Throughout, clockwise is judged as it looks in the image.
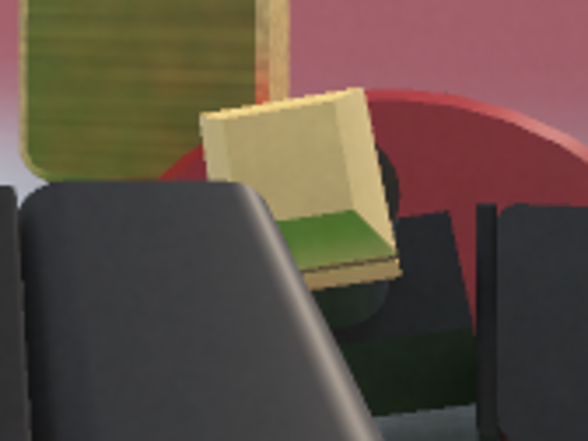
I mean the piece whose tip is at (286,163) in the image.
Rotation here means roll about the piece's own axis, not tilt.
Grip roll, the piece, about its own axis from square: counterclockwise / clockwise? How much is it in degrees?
counterclockwise, 11.8°
